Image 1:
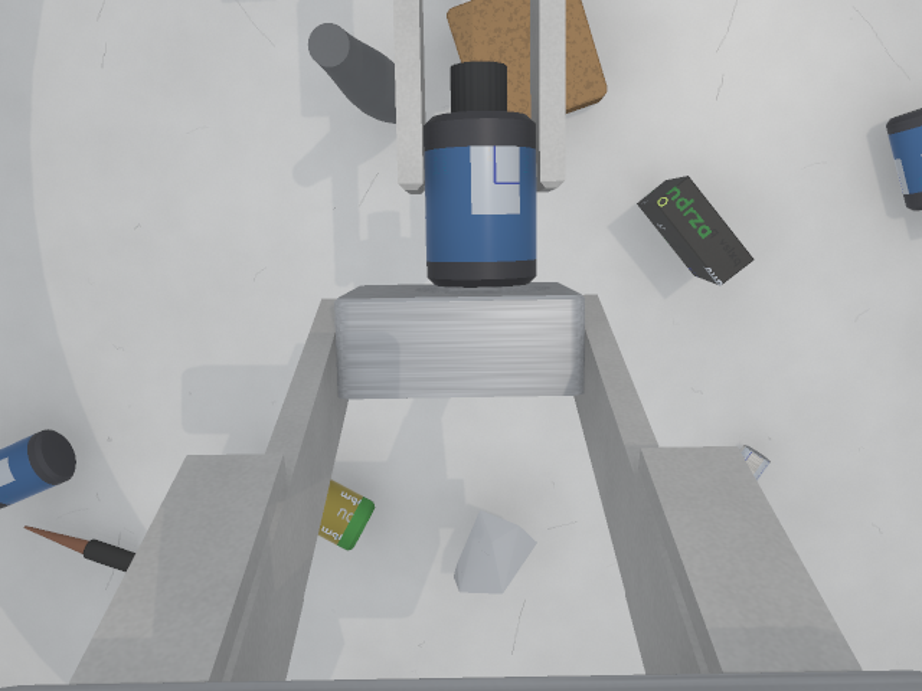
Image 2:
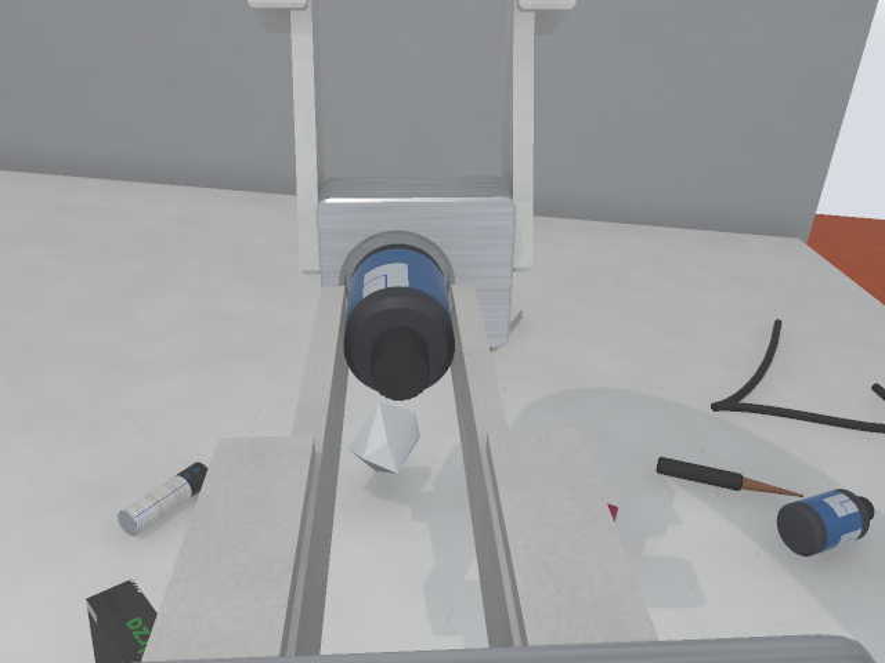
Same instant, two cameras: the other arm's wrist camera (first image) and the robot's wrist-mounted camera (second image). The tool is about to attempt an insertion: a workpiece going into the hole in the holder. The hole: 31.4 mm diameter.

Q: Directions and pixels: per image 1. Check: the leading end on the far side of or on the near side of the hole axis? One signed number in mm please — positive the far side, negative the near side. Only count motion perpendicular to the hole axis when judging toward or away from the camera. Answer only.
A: -1
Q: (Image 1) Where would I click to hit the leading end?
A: [482, 284]
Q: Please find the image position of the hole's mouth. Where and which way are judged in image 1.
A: [482, 288]
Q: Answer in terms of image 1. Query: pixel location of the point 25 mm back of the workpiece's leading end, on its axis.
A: [480, 183]
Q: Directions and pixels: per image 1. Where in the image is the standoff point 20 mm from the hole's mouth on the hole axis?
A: [481, 208]
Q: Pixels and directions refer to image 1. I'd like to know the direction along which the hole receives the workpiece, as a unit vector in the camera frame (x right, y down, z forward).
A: [0.02, 0.99, 0.14]
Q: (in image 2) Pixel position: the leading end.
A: [397, 285]
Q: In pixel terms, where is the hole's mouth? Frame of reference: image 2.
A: [397, 285]
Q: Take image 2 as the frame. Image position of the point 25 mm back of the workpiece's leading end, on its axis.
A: [398, 323]
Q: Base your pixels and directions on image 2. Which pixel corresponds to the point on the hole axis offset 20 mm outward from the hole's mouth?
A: [397, 315]
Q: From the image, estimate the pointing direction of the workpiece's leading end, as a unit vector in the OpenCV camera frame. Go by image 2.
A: [-0.06, -0.45, 0.89]
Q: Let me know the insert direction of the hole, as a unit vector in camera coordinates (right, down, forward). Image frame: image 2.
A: [-0.06, -0.45, 0.89]
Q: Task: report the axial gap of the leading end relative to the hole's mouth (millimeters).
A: 1 mm
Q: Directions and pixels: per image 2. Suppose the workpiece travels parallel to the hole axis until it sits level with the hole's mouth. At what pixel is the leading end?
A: [397, 284]
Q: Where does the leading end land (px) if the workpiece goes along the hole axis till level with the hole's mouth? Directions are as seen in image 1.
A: [482, 288]
